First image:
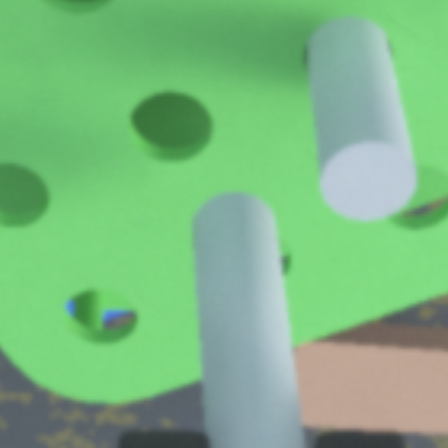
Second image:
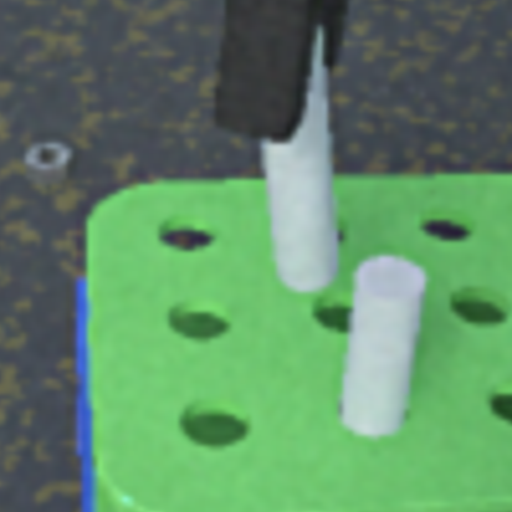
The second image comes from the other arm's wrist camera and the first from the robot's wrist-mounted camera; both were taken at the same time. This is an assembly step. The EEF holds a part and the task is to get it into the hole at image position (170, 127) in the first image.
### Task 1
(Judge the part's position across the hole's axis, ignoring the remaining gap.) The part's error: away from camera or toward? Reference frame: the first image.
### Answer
Away from the camera.
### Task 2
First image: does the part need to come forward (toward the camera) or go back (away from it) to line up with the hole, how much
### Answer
forward, 4.5 mm
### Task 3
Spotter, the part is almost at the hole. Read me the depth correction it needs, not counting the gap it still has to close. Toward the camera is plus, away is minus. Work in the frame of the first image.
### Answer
+4.5 mm
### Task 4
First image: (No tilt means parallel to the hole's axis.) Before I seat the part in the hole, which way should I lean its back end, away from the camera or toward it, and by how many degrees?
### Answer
Toward the camera, by 8 degrees.
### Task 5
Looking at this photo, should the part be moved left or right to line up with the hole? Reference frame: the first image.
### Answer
It should be moved left.
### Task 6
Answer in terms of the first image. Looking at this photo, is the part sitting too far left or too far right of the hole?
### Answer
It's sitting too far right.
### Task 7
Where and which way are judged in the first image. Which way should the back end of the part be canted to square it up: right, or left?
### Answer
It should be canted left.
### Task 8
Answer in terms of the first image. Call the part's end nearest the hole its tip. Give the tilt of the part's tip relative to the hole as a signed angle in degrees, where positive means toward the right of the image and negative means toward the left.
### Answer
-4°
